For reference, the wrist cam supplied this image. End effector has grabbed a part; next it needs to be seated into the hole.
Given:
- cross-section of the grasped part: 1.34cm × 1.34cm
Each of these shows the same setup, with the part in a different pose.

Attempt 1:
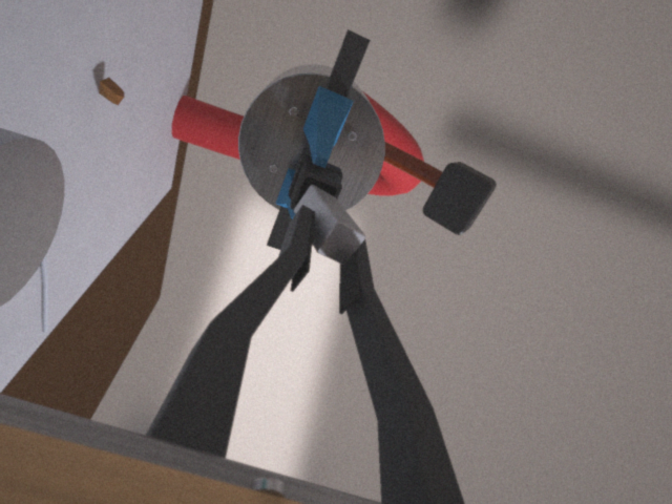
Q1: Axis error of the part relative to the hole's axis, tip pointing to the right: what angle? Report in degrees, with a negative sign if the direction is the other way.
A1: -16

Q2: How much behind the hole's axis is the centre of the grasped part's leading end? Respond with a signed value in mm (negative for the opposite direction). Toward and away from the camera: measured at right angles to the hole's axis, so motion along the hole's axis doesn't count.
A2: 2
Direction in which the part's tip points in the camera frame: [-0.34, -0.50, 0.80]

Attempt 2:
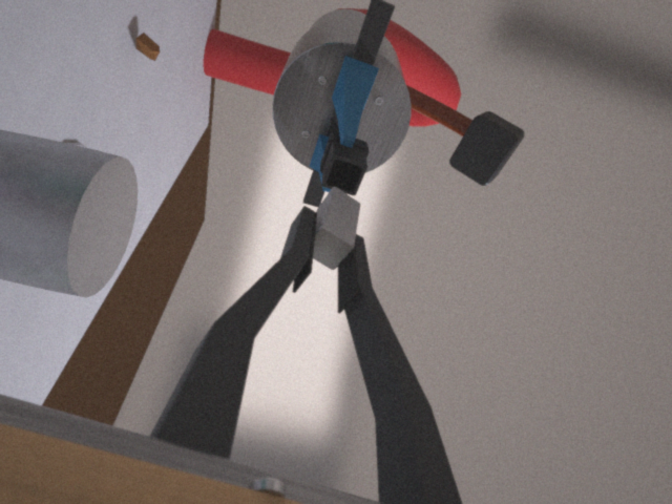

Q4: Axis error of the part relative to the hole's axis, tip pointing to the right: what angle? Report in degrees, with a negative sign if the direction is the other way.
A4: 7

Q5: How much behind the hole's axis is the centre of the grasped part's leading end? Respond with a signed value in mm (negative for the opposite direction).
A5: -1
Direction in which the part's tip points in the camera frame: [0.12, -0.54, 0.84]
